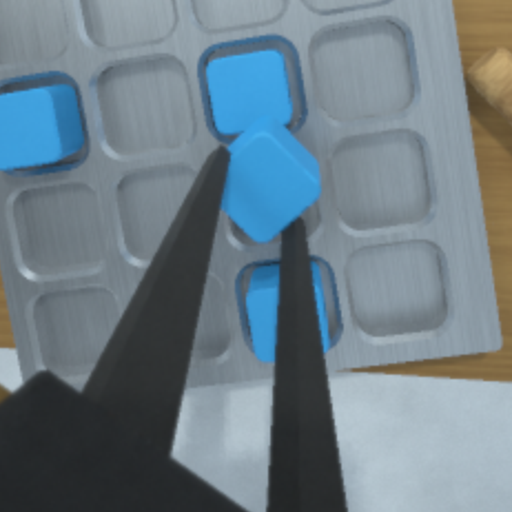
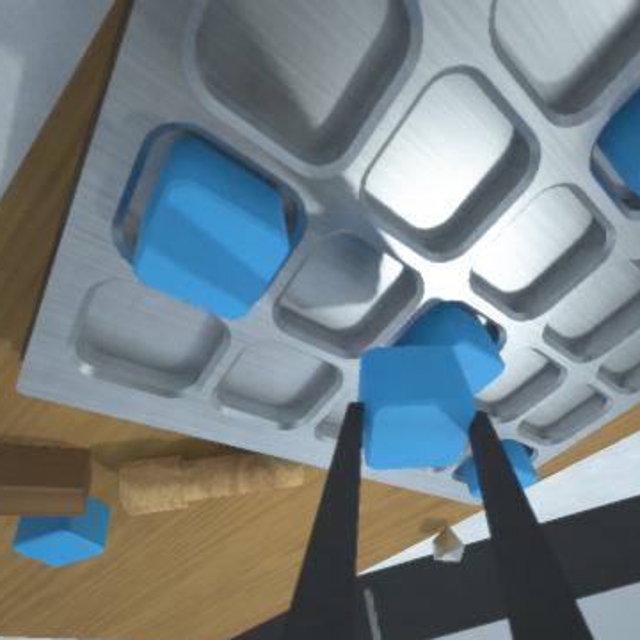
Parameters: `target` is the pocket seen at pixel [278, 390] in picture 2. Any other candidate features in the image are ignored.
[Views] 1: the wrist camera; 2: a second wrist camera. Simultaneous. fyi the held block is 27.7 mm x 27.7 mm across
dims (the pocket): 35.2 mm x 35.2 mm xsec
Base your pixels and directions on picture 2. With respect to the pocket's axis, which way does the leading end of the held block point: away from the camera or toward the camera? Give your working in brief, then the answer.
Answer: Leading end at [404, 381]
20 mm back along its center line: [417, 431]
If it were straight, that would be at [422, 433]
The difference has a component of 3.3 px toward the camera
At about 2.14 px/mm, that's 3.3 / 2.14 = 1.5 mm
Its back end leans asin(1.5 / 20) = 4° that way, so its leading end points away from the camera
Answer: away

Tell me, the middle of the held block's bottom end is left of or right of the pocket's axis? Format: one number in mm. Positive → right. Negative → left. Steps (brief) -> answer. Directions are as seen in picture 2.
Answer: Leading end at [404, 381], pocket at [278, 390]
Gap along the axis ≈ 21.8 mm
Pushed straight in, it lands at [387, 333]
Its miss has a component of 118.8 px right
Scale that way ≈ 2.95 px/mm
Offset = 118.8 / 2.95 = 40.3 mm
Answer: 40.3

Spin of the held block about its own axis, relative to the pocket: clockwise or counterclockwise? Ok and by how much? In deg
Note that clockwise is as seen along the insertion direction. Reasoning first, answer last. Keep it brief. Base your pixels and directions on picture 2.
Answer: Across its leading end, its midline runs from [361, 382] to [445, 379]
Matched to the pocket, that would run from [370, 363] to [434, 397]
So it's rolled about 34° counterclockwise
Answer: counterclockwise, 34 deg

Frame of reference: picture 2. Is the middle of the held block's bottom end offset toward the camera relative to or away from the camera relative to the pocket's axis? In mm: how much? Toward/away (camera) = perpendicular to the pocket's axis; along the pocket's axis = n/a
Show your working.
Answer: Picture 2: leading end at [404, 381], pocket at [278, 390]
Picture 1: leading end at [266, 165], pocket at [381, 183]
Let g be the gap along the axis, d the offset away from picture 2's camera, and s the offset to the right in picture 2
s ≈ 40.3 mm
In picture 2 it looks 0.5 mm out along the axis: 0.73 g + 0.67 d - 0.12 s = 0.5
In picture 1 it looks -31.7 mm across the axis (right is positive): 0.9 d - 0.43 s = -31.7
Solving: g = 22.0 mm, d = -16.0 mm
Answer: toward, 16.0 mm
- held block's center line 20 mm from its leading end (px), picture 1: [262, 186]
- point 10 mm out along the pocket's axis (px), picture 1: [385, 190]
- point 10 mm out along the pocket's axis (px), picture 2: [280, 412]
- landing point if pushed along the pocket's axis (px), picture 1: [270, 152]

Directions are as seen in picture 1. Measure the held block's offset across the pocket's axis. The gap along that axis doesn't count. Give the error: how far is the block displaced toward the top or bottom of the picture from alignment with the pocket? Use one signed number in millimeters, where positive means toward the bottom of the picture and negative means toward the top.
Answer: -11.4 mm

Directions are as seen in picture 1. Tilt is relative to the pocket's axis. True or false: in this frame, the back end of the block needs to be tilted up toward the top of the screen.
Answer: True

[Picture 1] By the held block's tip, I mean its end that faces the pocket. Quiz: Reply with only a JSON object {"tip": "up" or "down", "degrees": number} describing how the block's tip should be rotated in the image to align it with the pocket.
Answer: {"tip": "down", "degrees": 6}
